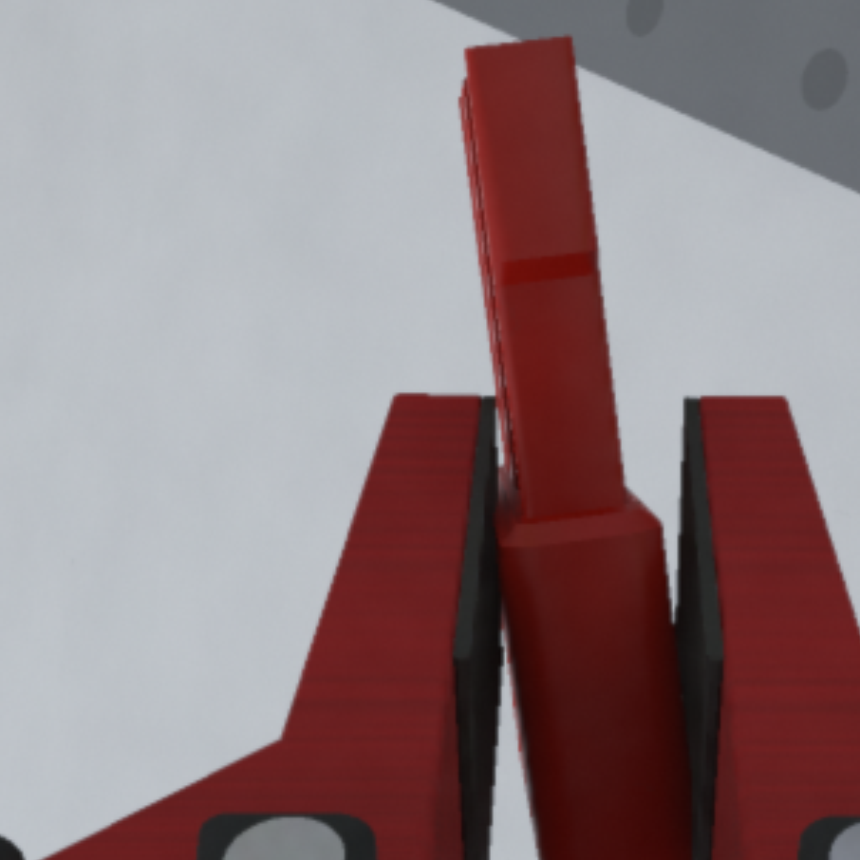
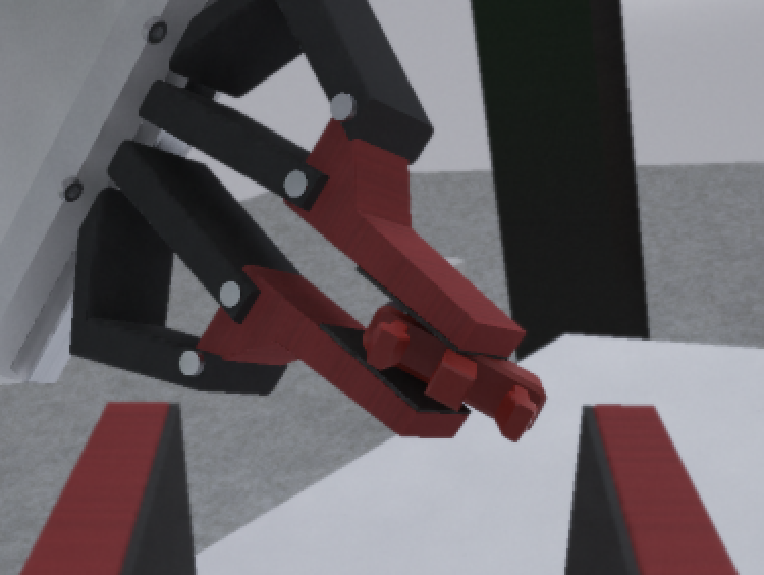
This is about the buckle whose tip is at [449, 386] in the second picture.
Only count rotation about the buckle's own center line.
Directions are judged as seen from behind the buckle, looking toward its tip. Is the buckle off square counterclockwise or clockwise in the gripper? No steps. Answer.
clockwise
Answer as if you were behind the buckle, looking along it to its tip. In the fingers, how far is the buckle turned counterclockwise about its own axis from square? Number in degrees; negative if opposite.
-5
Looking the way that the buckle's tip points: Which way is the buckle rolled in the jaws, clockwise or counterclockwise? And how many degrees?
clockwise, 5 degrees
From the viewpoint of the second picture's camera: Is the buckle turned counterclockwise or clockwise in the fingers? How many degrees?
counterclockwise, 5 degrees
